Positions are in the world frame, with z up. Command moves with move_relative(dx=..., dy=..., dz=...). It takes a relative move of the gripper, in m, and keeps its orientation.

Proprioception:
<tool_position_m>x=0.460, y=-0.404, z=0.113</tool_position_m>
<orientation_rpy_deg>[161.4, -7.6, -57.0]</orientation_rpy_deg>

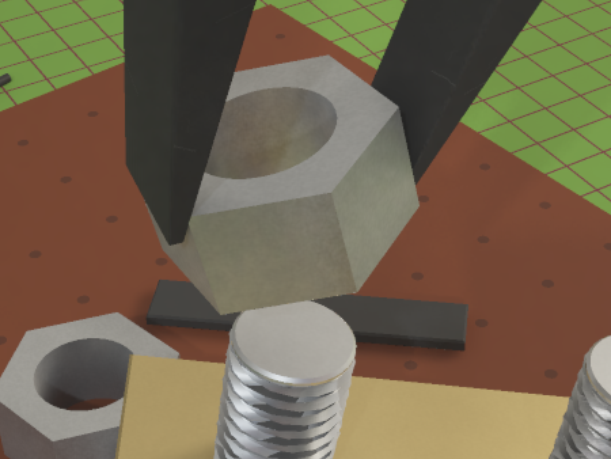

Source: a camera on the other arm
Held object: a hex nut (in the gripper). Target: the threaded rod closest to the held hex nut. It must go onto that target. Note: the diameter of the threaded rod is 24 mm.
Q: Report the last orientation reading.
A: [161.4, -7.6, -57.0]
